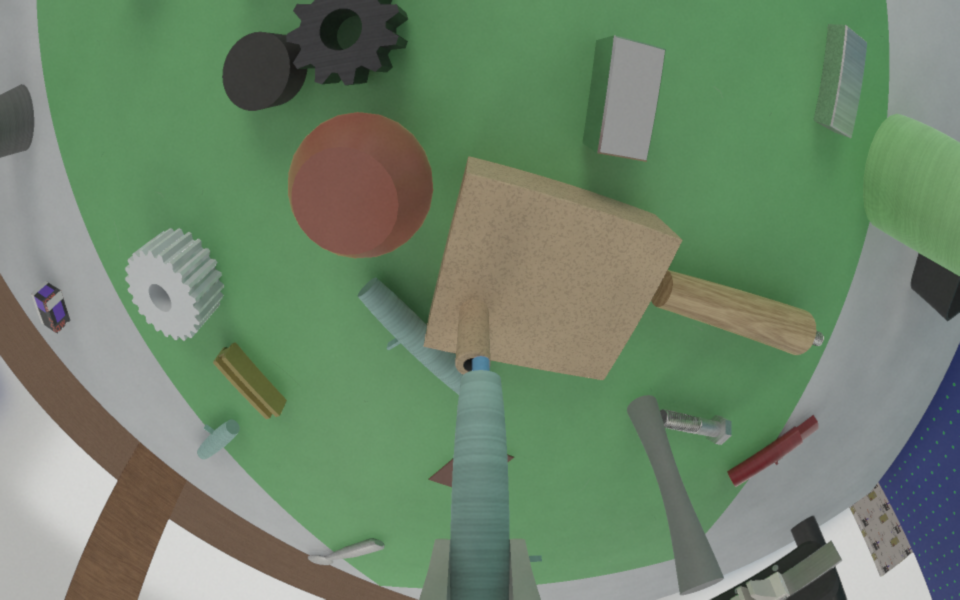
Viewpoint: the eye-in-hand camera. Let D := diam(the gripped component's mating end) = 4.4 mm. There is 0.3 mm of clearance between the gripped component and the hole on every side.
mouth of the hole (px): [472, 365]
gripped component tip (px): [480, 360]
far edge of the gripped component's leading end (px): [480, 364]
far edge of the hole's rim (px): [472, 372]
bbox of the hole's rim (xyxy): [463, 358, 482, 372]
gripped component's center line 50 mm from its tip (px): [479, 565]
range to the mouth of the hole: 10.1 cm
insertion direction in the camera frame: [0.00, -0.55, 0.84]
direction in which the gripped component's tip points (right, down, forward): [0.01, -0.79, 0.62]
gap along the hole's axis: 2.0 mm
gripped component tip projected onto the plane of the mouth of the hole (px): [480, 354]
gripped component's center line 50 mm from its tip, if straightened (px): [482, 553]
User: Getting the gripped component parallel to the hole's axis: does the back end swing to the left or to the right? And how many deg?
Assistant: 0°
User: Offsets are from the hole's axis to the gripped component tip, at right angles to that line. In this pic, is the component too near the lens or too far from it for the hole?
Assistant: Too near
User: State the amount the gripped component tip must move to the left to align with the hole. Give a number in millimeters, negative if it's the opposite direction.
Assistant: 2.1
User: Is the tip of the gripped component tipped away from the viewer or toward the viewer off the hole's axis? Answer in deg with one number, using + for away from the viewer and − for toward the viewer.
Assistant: -19
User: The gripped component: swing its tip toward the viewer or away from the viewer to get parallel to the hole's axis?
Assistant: away
